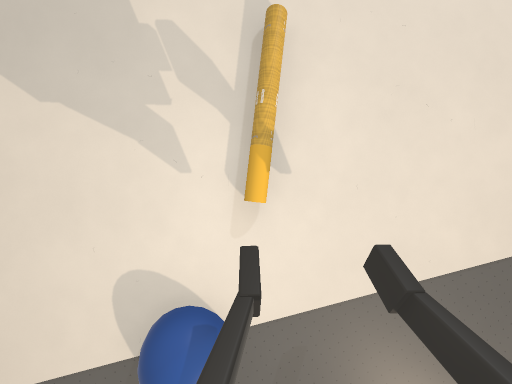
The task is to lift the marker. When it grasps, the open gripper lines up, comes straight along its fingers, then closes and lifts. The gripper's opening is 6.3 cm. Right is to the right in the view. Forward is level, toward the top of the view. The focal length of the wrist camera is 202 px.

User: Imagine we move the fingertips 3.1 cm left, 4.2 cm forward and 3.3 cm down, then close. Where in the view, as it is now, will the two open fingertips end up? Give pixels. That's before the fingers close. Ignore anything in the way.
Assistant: [211, 184] and [298, 185]

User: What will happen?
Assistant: It's held firmly, and lifts cleanly.

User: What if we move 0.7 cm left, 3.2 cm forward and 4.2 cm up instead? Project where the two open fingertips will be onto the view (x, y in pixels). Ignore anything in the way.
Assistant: [244, 203] and [416, 204]
